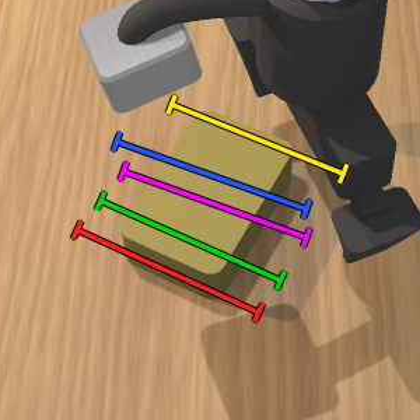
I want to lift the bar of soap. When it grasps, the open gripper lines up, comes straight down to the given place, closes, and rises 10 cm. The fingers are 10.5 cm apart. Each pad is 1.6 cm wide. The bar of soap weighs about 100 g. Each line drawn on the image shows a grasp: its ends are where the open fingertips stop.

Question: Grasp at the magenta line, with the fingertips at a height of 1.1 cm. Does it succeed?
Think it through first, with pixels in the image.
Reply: Open fingertips: (123, 171) and (306, 237)
Way in: clear.
The fingers overlap it by 1.5 cm from their tips.
Width at the pads: 5.7 cm
Once gripped, the pads press on it head-on.
Weight: about 100 g
Center of mass: (209, 201), 0.1 cm horizontally from the middle of where it's gripped
The pads can hold that.
Answer: Yes.
